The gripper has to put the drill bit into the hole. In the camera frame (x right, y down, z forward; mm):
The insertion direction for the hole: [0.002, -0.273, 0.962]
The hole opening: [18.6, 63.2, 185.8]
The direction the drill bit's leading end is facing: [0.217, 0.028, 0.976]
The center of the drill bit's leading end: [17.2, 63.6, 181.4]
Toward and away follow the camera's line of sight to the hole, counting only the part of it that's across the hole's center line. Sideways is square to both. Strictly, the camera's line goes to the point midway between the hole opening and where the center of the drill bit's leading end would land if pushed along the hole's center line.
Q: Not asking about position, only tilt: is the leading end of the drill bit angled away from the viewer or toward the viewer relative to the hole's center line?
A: away

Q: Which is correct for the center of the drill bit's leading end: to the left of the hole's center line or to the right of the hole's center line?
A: left

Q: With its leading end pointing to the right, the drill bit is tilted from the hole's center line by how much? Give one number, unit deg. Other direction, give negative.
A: 10

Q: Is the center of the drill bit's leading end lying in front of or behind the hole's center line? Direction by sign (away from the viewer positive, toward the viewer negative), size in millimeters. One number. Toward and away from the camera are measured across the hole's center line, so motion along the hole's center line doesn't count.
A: -1
